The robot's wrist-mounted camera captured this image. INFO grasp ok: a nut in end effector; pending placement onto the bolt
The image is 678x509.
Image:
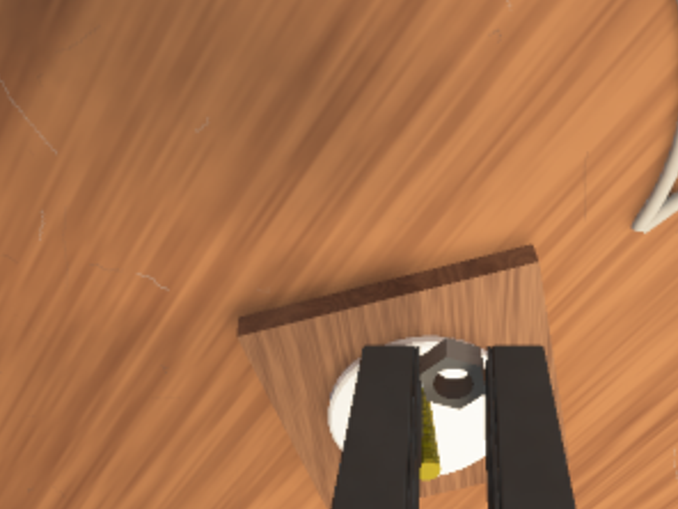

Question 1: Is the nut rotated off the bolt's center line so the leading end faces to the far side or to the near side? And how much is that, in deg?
2 degrees to the far side
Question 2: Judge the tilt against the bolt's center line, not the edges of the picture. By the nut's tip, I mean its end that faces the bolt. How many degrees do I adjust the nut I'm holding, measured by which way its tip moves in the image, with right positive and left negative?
-8°
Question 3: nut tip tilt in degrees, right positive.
8
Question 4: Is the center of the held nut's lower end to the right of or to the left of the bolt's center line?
Right
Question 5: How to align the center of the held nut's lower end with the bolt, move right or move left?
Left
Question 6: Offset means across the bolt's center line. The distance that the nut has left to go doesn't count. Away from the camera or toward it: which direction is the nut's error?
Toward the camera.
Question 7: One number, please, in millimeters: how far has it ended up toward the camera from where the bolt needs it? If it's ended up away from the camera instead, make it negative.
+42 mm
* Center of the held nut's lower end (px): (453, 363)
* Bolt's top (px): (427, 471)
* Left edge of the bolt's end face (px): (414, 474)
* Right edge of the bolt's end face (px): (441, 469)
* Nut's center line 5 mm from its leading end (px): (453, 383)
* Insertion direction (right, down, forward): [-0.13, -0.70, 0.70]
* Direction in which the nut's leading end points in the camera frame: [0.01, -0.69, 0.72]
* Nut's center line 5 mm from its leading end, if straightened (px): (457, 384)
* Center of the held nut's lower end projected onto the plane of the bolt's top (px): (442, 308)
